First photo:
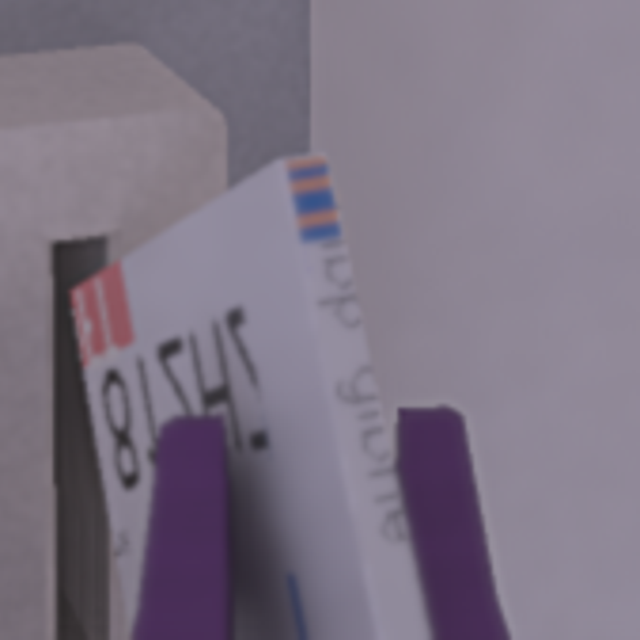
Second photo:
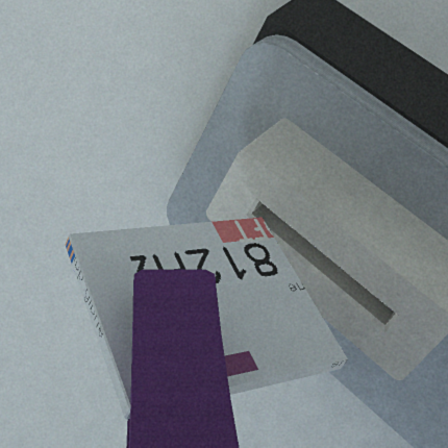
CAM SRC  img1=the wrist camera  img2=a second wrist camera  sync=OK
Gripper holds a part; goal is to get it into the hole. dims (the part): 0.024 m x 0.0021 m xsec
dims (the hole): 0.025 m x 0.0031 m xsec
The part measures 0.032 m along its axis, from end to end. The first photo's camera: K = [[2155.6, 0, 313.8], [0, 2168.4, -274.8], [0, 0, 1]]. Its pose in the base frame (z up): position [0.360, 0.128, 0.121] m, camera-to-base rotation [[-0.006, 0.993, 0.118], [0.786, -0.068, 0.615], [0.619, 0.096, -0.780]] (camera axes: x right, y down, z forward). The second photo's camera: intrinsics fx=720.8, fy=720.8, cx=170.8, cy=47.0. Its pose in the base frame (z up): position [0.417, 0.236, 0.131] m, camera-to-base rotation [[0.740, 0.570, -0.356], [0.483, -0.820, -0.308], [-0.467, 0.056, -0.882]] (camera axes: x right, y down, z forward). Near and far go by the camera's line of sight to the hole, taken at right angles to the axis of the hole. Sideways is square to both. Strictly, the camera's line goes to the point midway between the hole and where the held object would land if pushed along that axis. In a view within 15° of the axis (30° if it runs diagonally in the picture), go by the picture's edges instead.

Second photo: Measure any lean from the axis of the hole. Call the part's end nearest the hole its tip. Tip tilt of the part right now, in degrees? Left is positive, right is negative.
-29.1°
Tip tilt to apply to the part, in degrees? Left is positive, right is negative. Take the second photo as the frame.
+29.1°
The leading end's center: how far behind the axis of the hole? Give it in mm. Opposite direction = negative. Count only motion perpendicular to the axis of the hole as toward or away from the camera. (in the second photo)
0
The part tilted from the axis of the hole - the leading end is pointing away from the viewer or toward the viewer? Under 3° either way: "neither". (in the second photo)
neither
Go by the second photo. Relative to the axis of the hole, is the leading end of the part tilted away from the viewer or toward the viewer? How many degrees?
Away, 0.5°
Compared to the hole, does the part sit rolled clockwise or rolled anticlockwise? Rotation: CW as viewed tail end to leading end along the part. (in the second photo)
Anticlockwise
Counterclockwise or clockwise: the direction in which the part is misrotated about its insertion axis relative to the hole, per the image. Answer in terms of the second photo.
counterclockwise
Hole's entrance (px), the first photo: x=84, y=468
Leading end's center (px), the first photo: x=131, y=529
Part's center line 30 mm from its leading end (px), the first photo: x=350, y=474
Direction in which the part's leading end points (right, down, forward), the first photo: [-0.36, 0.39, 0.85]
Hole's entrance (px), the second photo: x=318, y=262
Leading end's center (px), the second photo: x=299, y=287
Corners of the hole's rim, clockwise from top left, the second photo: x=257, y=202, x=394, y=315, x=383, y=327, x=249, y=215
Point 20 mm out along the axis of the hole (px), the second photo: x=252, y=342
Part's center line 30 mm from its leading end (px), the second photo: x=108, y=316
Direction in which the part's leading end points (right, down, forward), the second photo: [0.86, 0.05, 0.51]
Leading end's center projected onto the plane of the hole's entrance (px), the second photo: x=320, y=261
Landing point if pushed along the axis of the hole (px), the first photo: x=92, y=468
